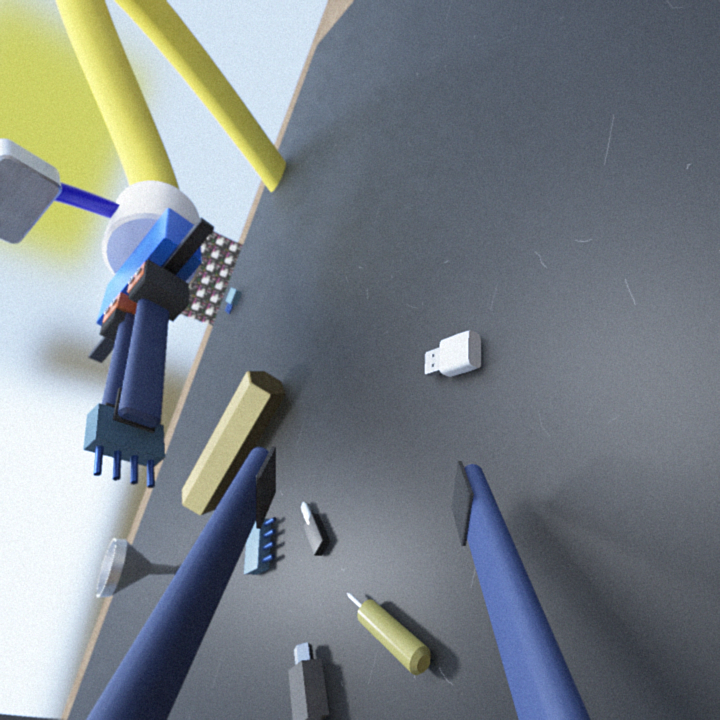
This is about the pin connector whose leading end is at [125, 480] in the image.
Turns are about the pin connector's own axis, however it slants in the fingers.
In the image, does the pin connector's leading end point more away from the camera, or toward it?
toward
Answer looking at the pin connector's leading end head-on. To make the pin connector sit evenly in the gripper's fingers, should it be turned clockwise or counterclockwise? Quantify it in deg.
4 degrees counterclockwise
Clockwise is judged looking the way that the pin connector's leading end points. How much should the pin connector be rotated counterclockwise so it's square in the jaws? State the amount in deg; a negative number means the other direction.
-4
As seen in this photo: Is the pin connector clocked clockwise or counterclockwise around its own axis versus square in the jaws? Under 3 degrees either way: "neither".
clockwise
